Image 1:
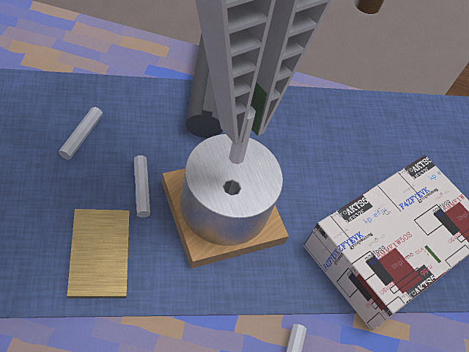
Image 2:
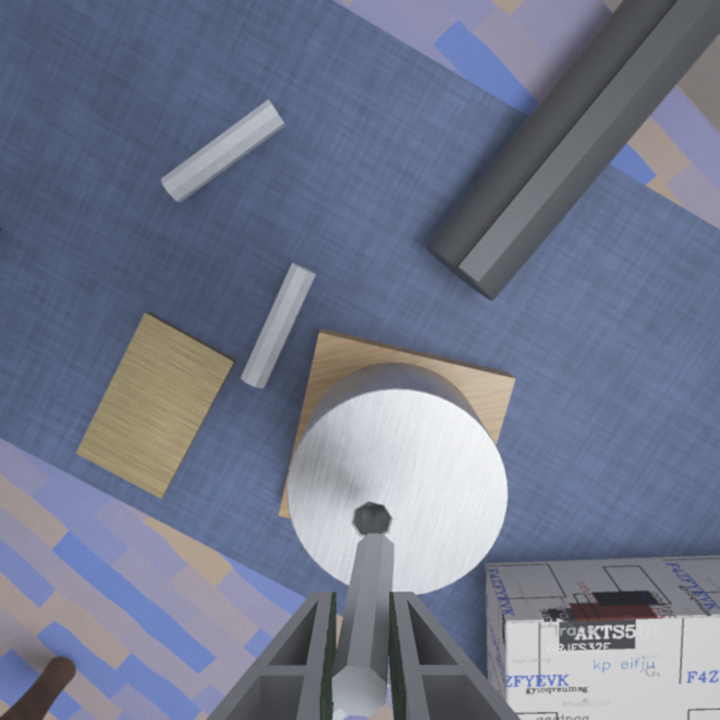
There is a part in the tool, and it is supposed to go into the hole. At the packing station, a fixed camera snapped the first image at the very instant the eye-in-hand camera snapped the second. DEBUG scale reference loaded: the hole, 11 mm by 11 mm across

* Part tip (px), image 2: (376, 550)
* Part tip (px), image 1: (236, 157)
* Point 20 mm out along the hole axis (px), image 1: (237, 171)
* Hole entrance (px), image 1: (232, 187)
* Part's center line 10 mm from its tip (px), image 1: (238, 149)
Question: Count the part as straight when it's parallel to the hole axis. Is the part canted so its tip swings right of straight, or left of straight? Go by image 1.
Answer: Right
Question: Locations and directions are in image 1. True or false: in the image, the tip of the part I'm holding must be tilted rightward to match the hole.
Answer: False
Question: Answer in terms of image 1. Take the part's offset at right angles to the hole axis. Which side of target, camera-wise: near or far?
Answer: Far.
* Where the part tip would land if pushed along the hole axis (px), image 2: (376, 504)
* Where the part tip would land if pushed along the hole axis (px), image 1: (229, 180)
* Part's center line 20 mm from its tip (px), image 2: (370, 596)
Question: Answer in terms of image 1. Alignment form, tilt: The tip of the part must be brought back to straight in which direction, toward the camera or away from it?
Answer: The tip must be brought back 2° toward the camera.
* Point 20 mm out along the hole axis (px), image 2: (370, 554)
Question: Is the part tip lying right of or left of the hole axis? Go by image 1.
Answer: Left
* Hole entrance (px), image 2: (371, 520)
